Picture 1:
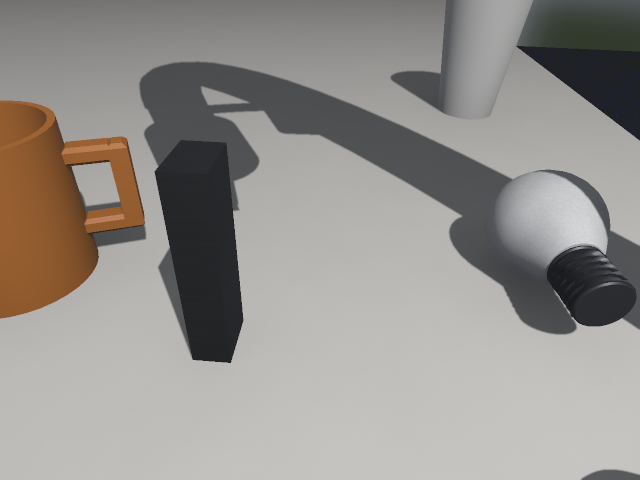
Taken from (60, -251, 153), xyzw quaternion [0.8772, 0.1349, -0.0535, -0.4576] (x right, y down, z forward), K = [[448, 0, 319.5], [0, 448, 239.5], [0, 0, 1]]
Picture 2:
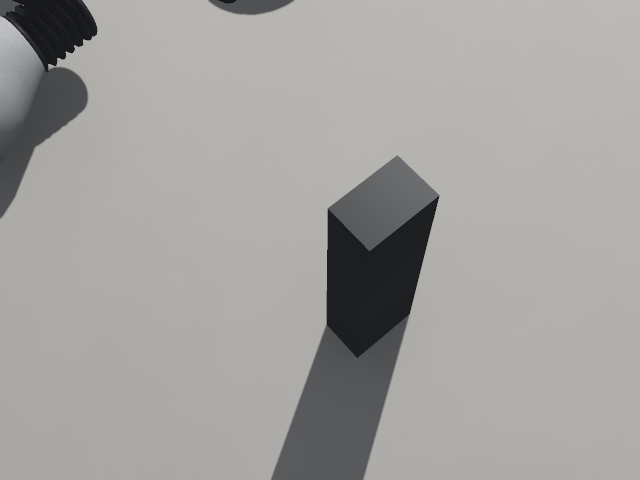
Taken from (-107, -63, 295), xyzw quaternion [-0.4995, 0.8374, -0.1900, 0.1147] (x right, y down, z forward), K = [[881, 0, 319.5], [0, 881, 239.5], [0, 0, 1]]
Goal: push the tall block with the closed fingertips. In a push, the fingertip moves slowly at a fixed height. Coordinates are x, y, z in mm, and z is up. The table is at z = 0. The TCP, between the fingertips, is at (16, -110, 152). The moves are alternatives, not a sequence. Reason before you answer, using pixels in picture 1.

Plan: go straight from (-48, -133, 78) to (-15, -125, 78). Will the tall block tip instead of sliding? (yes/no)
Center of mass: (207, 260)
Path: (118, 174) to (211, 180)
The push is 78 mm up, and the edge of the base is 9 mm past the center of mass.
Tipping takes table friction over about 0.1, and most tables have more.
Answer: yes

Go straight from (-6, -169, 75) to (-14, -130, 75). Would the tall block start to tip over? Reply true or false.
Center of mass: (207, 260)
Path: (166, 262) to (206, 192)
The push is 75 mm up, and the edge of the base is 13 mm past the center of mass.
Tipping takes table friction over about 0.2, and most tables have more.
Answer: true
